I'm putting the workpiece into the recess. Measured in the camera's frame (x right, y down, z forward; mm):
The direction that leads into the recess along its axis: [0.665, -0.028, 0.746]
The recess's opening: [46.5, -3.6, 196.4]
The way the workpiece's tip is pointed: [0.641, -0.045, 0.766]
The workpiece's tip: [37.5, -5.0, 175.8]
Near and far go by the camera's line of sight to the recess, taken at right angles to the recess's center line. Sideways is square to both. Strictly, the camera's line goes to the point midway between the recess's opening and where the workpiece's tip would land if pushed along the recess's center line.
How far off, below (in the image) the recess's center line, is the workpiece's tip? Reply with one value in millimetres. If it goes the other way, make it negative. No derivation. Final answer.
-2.0
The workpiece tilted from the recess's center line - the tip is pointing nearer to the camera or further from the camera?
further
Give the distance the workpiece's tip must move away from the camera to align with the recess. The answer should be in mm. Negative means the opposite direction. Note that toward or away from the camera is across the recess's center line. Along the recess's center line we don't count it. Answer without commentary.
7.0
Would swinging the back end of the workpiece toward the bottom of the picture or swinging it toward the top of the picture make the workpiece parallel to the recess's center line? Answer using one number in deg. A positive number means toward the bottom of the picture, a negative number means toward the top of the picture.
-1.0
